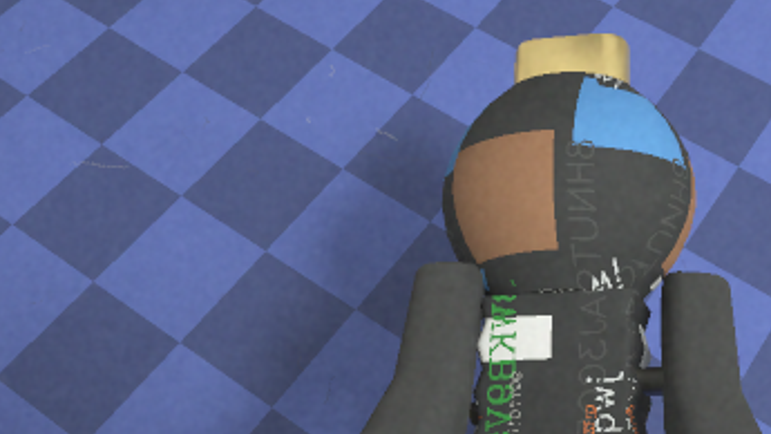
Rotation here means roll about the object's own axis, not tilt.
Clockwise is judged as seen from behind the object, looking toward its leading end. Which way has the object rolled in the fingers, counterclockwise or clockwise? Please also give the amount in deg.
Counterclockwise, 14°

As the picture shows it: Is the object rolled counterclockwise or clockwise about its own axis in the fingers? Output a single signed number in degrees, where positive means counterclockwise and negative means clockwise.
14

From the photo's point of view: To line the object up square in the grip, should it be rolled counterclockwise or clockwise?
Clockwise
